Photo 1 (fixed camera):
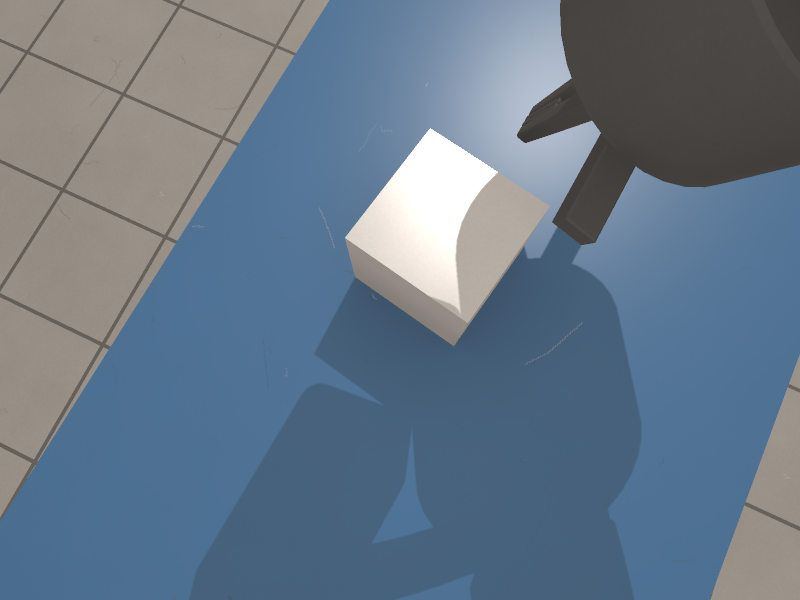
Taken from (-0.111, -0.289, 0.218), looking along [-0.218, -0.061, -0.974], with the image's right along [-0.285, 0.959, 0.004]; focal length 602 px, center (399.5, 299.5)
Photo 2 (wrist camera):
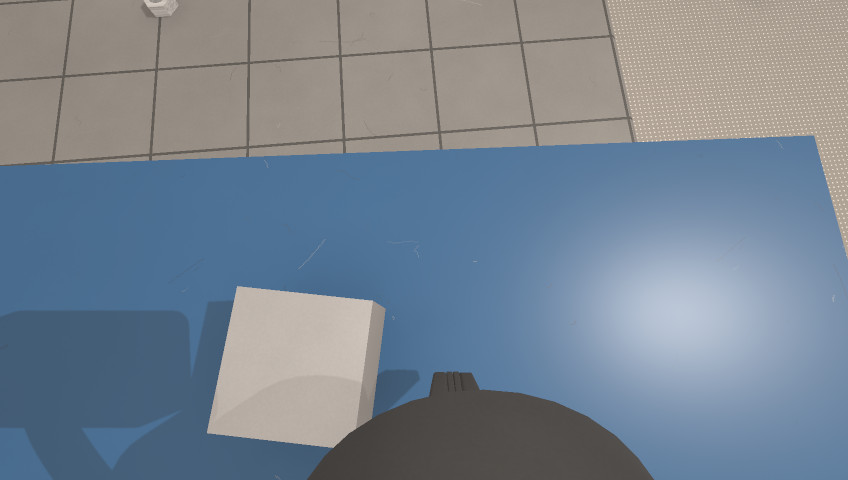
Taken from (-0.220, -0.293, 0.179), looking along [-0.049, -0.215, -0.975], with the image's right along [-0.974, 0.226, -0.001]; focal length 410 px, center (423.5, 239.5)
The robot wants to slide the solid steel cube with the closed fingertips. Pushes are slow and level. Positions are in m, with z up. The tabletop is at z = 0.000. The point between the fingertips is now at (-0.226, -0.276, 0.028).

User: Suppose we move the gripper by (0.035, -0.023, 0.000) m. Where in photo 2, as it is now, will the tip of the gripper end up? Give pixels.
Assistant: (341, 334)

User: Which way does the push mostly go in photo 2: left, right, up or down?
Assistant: left

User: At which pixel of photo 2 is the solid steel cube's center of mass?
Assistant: (311, 360)

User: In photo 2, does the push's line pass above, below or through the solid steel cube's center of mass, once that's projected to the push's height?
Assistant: Above it

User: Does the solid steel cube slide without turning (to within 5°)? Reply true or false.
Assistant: false

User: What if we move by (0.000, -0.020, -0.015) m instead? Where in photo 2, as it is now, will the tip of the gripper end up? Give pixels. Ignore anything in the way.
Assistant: (437, 320)

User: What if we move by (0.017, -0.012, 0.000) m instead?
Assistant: (397, 355)
